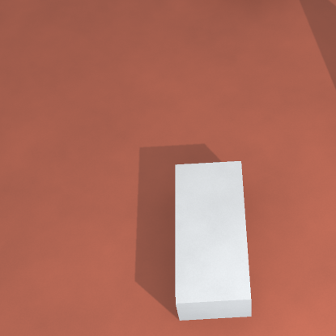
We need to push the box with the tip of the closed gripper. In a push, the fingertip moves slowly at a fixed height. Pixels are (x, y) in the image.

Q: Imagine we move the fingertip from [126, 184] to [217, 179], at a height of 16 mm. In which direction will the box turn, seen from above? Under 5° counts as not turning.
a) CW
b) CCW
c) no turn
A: a
